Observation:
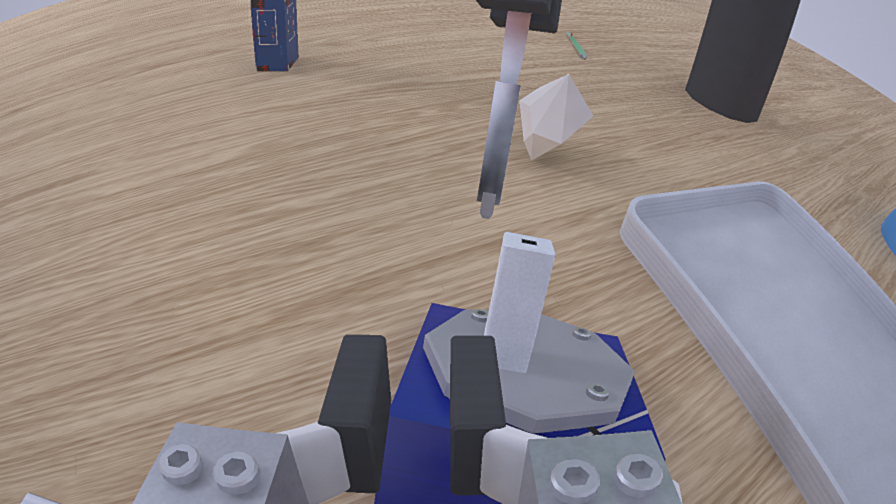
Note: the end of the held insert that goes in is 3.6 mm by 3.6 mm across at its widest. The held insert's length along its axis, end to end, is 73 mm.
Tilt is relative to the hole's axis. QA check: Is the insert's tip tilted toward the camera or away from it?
The tip is tilted 8° away from the camera.
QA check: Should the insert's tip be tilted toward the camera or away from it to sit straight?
The tip should be tilted 8° toward the camera.
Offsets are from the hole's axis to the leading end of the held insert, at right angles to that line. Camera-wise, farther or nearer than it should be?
Farther
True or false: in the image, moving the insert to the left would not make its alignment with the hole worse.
False
